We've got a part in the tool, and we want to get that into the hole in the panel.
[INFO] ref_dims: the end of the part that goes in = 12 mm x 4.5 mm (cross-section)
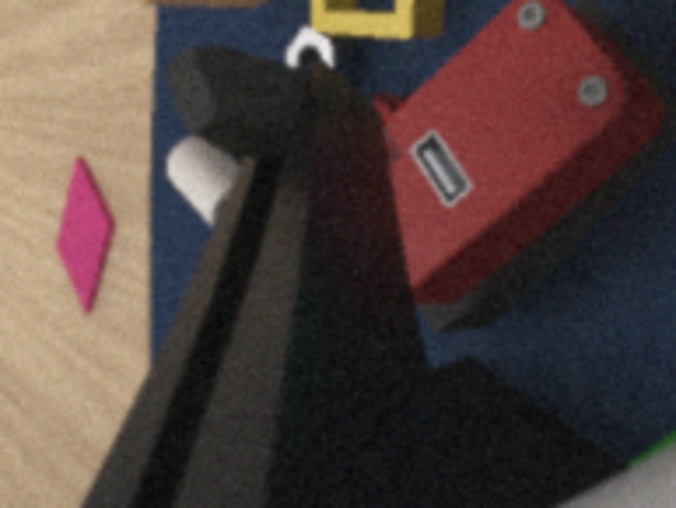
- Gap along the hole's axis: 20.0 mm
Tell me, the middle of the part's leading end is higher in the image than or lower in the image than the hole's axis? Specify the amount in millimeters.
Higher, 3.3 mm
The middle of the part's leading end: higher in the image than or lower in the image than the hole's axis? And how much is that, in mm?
Higher, 3.3 mm
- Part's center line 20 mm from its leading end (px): (299, 115)
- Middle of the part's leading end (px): (376, 132)
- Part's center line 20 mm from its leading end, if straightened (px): (298, 110)
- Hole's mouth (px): (440, 168)
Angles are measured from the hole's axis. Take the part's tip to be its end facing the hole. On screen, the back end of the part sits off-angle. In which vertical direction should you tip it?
Up
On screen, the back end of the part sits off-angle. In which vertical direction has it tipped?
Down
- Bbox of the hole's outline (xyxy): [413, 132, 469, 204]
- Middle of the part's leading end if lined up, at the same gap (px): (378, 154)
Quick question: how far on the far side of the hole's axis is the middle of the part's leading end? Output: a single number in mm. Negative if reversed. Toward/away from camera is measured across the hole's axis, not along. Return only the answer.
+1.4
